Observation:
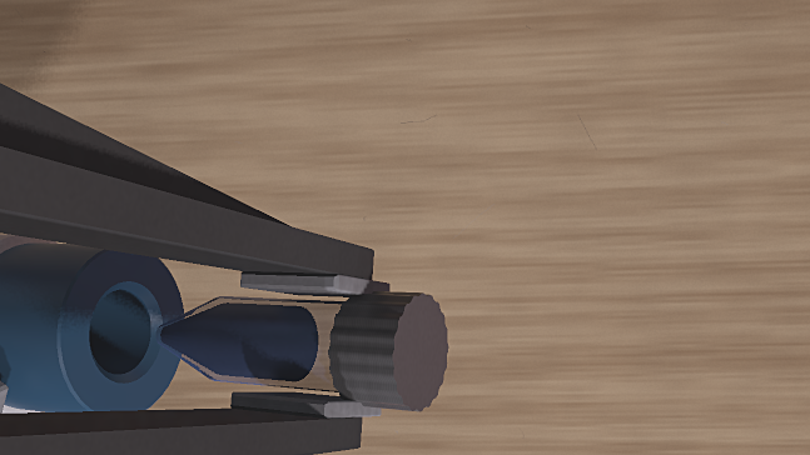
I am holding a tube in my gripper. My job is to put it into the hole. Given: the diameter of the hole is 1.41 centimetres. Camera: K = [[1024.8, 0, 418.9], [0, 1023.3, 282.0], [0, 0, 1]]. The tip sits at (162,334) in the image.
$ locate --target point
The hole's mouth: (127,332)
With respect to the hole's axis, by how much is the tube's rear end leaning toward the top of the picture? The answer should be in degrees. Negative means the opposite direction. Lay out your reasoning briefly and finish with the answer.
Tip at (162,334)
30 mm back along its center line: (318,345)
If it were straight, that would be at (318,345)
The difference has a component of 0.0 px toward the top of the picture
At about 6.79 px/mm, that's 0.0 / 6.79 = 0.0 mm
Its rear end leans asin(0.0 / 30) = 0° that way
=> 0

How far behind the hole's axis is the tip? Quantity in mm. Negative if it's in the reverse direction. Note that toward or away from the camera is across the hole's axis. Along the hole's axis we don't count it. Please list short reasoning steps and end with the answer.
Tip at (162,334), hole at (127,332)
Gap along the axis ≈ 7.6 mm
Pushed straight in, it lands at (127,332)
Its miss has a component of 0.0 px toward the viewer
Scale that way ≈ 4.37 px/mm
Offset = 0.0 / 4.37 = 0.0 mm
=> 0.0

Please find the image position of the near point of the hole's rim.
(95,330)

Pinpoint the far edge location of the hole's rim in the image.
(157,334)

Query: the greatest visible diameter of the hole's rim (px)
85 px

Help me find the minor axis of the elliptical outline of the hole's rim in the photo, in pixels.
61 px

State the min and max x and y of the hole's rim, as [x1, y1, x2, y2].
[95, 289, 157, 375]

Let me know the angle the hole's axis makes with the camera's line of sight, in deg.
46 deg

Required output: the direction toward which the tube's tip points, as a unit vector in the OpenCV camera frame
[-0.88, -0.03, 0.47]
